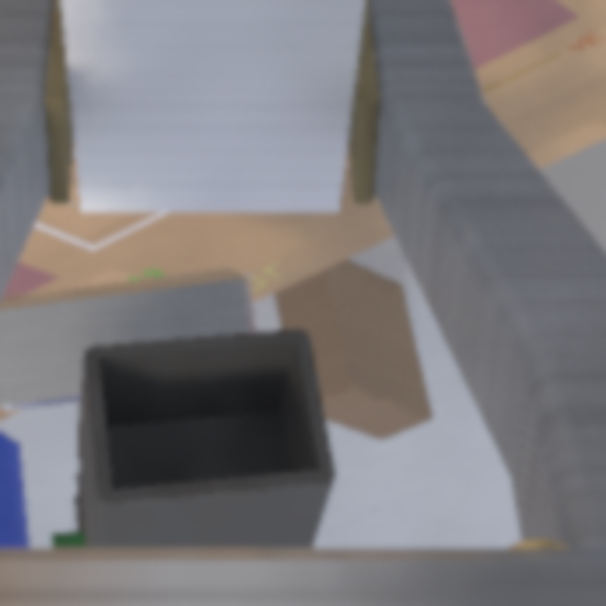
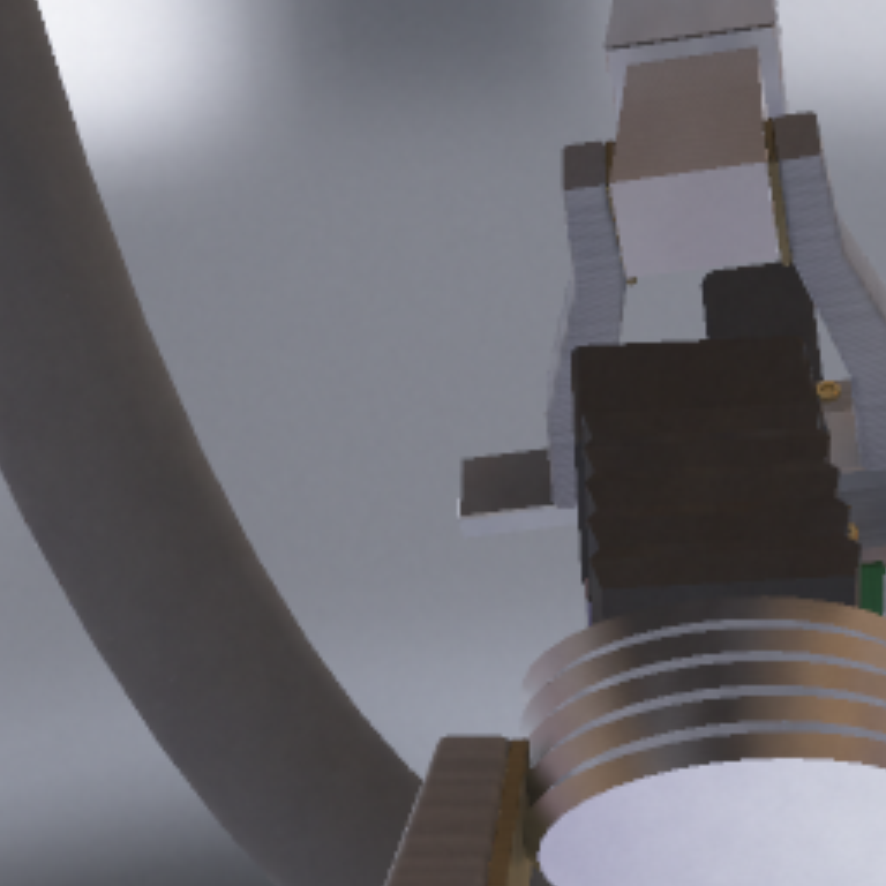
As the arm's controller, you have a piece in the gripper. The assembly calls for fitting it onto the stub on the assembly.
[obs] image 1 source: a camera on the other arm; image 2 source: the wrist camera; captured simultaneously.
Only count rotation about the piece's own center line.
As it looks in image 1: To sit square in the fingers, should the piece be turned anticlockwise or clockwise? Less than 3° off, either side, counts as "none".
none
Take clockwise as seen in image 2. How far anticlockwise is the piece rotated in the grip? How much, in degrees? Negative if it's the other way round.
0
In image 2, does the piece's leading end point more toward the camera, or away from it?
Away
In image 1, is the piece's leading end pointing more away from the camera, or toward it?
Toward
